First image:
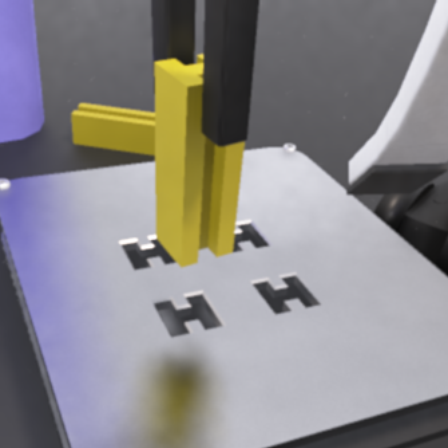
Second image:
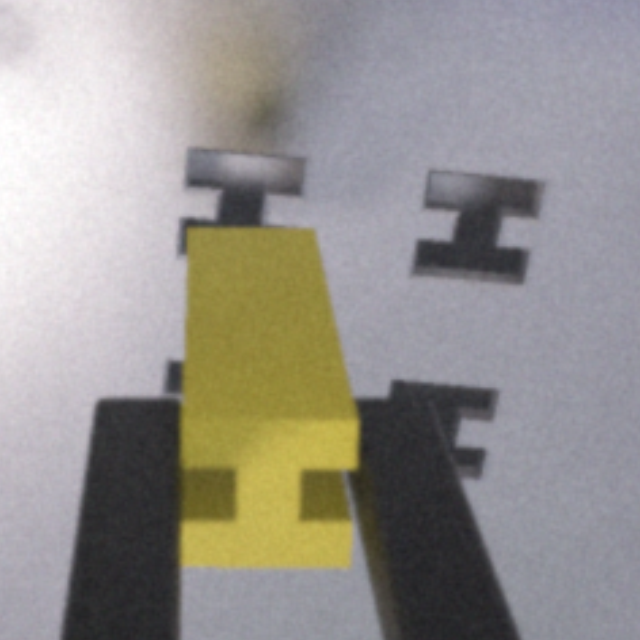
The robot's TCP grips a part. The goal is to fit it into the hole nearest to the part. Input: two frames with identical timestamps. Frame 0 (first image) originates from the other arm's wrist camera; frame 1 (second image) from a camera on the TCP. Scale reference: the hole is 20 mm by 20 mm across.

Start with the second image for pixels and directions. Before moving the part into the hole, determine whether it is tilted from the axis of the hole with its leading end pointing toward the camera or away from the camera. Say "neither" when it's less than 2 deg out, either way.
away
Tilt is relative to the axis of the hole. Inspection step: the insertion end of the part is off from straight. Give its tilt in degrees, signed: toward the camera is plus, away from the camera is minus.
-2°
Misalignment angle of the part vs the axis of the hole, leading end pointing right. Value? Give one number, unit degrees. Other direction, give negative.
0
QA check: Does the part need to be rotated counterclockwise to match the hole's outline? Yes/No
No
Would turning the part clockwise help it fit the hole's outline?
Yes.
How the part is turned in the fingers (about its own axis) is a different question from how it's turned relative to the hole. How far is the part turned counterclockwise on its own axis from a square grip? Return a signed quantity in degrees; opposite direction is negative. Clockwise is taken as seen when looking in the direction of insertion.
0
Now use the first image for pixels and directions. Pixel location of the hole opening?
(188, 312)
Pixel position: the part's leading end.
(193, 244)
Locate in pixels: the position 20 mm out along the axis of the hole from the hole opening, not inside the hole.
(192, 268)
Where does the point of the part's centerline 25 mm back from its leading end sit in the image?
(197, 176)
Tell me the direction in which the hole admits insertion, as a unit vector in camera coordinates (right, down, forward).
[-0.05, 0.72, 0.70]
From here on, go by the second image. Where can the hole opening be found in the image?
(242, 210)
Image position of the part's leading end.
(250, 286)
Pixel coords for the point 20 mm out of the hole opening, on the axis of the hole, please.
(246, 260)
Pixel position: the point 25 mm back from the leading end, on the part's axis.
(256, 363)
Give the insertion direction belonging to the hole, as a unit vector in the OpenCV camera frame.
[0.01, -0.37, 0.93]
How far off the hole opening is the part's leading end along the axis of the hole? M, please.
0.030 m
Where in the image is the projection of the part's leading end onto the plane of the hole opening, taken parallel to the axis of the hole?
(243, 209)
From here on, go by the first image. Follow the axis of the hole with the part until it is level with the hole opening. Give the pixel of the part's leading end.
(187, 312)
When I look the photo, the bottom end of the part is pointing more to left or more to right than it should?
right
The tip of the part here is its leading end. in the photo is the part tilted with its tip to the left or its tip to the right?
right
